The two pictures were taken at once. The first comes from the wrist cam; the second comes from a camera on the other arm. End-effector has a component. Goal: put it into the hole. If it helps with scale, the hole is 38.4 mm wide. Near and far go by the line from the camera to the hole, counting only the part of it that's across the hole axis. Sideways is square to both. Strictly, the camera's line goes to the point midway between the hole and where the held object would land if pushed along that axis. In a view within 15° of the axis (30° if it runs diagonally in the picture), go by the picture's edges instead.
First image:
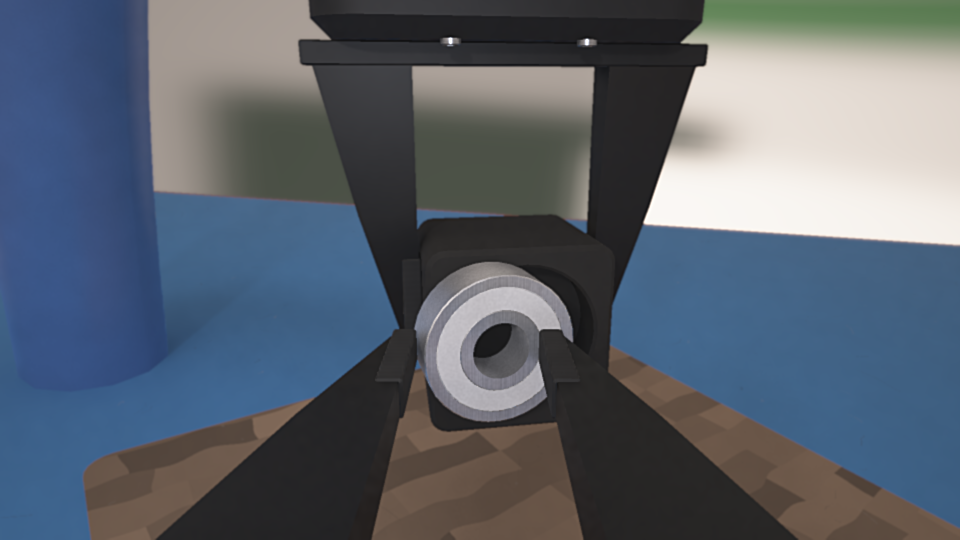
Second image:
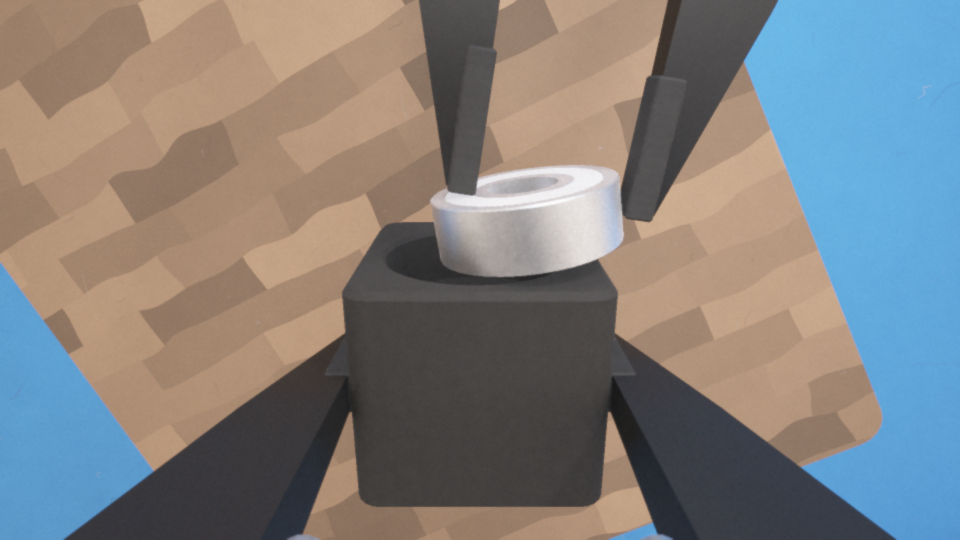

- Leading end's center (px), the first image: [485, 332]
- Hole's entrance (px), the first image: [525, 336]
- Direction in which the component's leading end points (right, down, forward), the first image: [-0.30, -0.26, 0.92]
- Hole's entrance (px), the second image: [475, 252]
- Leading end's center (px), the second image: [530, 243]
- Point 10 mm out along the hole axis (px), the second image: [475, 206]
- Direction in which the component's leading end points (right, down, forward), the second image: [0.15, 0.93, 0.32]
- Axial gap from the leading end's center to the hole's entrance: 3 mm
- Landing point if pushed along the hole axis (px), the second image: [529, 257]
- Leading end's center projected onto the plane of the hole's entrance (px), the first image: [484, 328]
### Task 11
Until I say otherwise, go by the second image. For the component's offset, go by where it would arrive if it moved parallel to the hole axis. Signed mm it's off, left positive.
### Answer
-11 mm
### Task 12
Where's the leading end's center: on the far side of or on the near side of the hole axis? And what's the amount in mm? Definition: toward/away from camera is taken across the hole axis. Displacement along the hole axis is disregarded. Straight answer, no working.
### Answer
Near side, 3 mm
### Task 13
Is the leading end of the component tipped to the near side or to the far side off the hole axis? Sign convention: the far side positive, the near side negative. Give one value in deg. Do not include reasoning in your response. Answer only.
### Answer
0
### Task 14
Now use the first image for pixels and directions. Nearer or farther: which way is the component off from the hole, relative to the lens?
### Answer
Nearer
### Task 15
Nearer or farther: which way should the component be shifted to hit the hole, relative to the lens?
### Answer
Farther
